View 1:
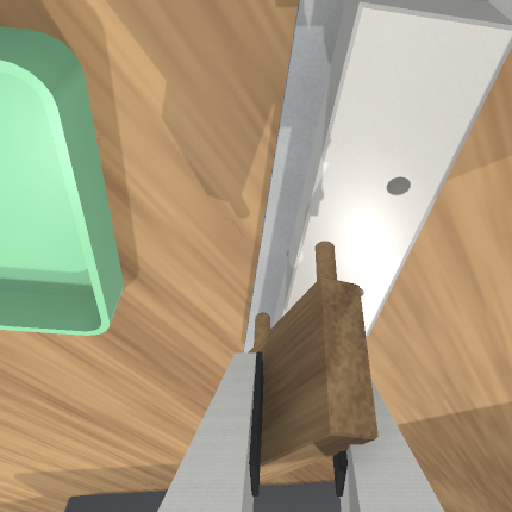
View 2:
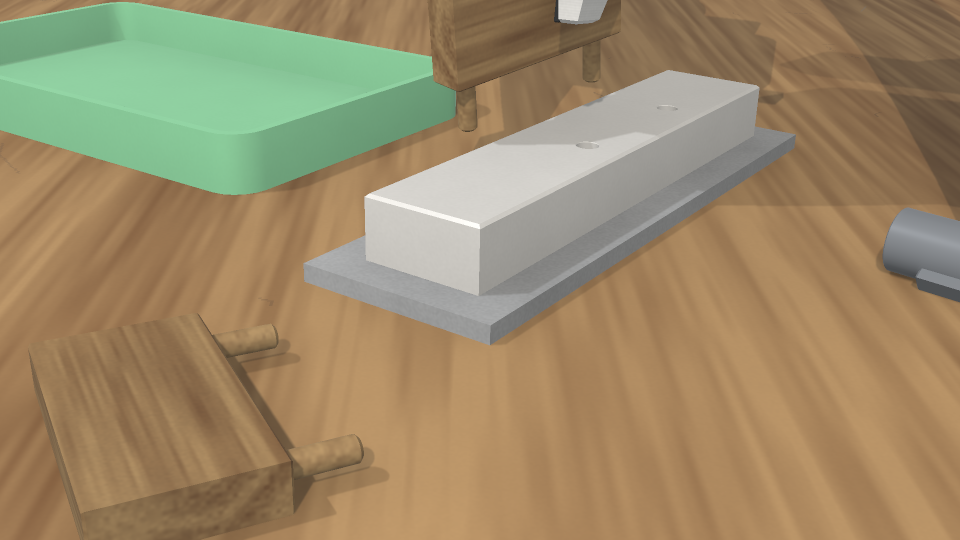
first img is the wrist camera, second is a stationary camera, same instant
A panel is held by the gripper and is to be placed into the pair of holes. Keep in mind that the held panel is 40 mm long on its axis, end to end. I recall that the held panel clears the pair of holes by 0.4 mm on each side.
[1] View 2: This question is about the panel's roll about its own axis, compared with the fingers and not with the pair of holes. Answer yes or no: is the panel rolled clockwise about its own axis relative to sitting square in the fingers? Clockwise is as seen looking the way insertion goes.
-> Yes
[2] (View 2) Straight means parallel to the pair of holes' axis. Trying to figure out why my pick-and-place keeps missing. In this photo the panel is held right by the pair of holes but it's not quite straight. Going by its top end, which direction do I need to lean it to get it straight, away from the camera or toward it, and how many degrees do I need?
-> Away from the camera, 8°
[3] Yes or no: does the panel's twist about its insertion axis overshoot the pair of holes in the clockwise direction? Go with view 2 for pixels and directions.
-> Yes
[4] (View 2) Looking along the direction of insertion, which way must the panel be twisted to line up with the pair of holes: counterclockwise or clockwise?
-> counterclockwise
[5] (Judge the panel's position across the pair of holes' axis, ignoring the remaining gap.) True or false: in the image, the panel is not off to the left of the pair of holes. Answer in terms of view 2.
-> False
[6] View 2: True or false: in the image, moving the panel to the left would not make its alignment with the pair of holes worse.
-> False
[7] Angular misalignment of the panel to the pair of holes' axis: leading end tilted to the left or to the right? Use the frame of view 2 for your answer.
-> Right
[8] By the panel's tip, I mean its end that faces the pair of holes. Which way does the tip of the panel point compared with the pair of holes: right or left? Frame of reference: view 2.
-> Right
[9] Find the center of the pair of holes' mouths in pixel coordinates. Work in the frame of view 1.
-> (374, 246)
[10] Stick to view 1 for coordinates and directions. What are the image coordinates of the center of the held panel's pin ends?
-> (289, 284)
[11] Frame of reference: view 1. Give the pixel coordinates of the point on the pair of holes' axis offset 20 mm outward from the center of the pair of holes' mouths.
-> (388, 313)
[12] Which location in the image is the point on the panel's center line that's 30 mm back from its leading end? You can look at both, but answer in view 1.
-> (290, 409)
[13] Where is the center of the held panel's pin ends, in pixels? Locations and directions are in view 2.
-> (532, 103)
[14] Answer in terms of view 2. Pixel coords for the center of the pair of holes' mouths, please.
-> (629, 125)
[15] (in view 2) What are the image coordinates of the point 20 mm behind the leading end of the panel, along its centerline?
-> (530, 22)
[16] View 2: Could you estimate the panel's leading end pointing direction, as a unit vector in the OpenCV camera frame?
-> [0.05, 0.85, 0.52]
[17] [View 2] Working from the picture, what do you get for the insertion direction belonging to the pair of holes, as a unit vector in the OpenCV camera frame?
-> [-0.02, 0.92, 0.40]
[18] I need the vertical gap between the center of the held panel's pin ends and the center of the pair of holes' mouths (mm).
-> 5 mm
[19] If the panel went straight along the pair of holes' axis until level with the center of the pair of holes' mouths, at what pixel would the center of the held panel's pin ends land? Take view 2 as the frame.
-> (531, 122)
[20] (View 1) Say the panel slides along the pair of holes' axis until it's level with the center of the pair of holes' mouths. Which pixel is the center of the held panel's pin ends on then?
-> (289, 270)
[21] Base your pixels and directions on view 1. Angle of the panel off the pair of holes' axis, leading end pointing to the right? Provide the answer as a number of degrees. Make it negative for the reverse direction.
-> 1
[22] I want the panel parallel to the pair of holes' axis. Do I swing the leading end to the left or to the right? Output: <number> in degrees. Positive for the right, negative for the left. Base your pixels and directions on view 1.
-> -1
